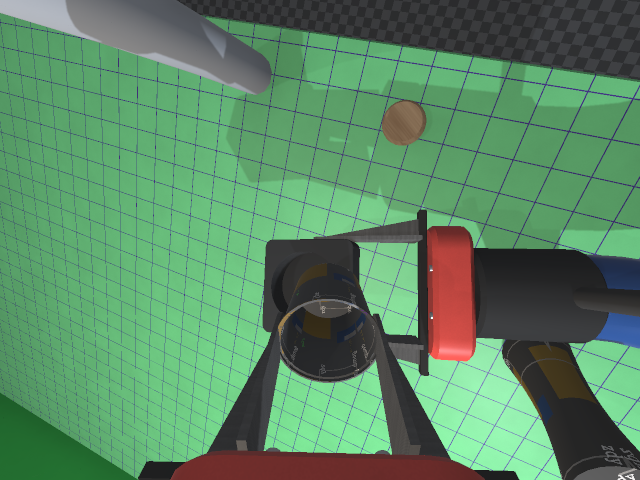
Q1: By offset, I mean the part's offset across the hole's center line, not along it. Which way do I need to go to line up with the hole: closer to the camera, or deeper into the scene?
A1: Deeper into the scene.

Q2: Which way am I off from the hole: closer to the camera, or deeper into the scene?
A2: Closer to the camera.

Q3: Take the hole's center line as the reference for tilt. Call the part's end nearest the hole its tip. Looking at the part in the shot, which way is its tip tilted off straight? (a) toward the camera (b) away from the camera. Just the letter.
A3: b

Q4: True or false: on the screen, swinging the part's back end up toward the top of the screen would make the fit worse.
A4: False

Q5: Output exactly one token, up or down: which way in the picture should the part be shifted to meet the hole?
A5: up
